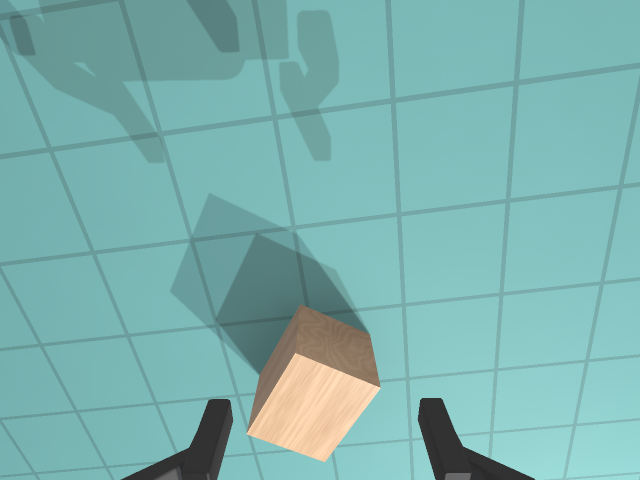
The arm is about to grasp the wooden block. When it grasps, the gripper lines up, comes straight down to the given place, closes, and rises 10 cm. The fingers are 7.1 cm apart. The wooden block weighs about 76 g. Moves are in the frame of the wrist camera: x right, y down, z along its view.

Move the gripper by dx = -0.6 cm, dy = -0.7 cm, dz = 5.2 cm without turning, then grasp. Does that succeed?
No

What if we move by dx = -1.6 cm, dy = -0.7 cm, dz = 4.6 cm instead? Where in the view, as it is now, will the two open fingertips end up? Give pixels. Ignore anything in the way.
(222, 353) and (361, 352)

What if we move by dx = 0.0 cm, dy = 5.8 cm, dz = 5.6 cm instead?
(258, 467) and (389, 466)
